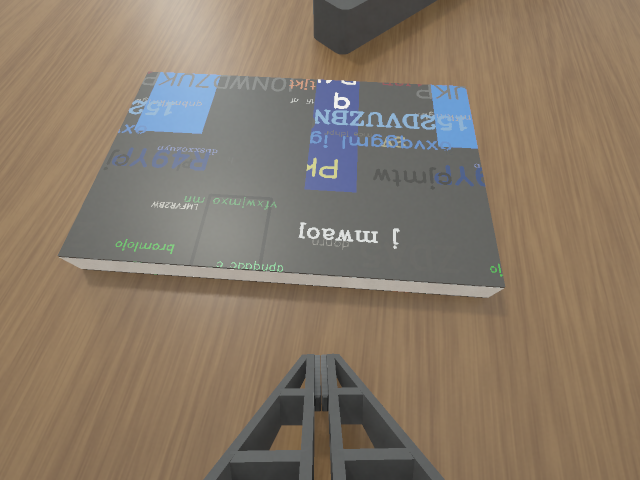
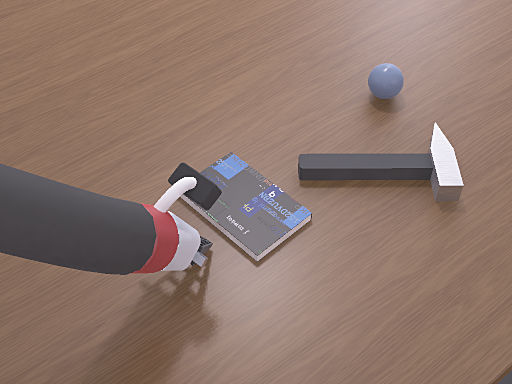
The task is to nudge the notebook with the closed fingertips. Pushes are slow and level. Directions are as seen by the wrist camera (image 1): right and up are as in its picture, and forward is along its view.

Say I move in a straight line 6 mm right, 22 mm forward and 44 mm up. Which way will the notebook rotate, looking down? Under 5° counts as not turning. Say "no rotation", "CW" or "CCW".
CCW

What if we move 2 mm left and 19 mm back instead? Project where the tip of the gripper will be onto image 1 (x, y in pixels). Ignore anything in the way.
(311, 391)

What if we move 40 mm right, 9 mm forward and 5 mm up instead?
(437, 337)

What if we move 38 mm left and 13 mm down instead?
(200, 404)
